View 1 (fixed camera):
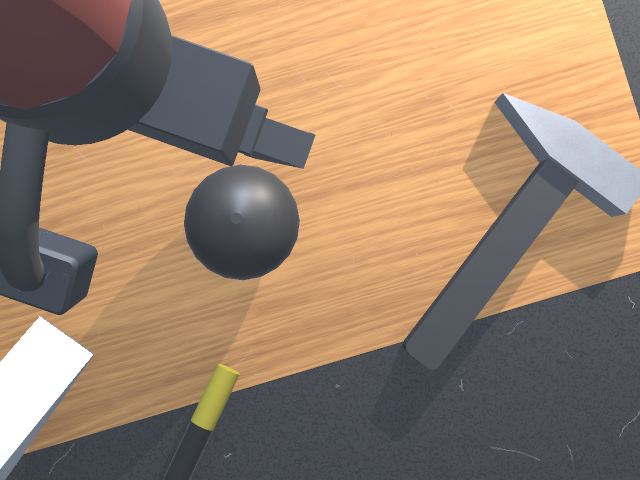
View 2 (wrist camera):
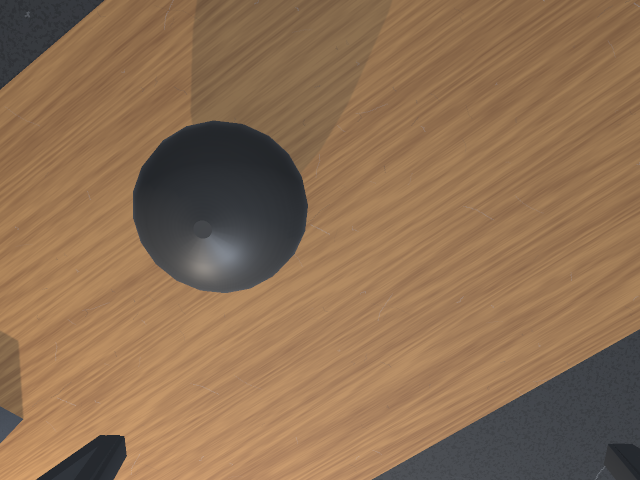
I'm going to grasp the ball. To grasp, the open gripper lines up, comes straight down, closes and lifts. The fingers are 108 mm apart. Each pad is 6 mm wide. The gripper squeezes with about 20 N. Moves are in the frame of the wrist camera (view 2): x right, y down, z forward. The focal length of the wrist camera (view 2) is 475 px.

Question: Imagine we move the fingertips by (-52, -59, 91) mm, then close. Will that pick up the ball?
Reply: Yes.

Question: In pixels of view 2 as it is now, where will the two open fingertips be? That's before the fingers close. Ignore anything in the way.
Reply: (90, 208) and (349, 212)

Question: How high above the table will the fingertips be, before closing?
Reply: 40 mm
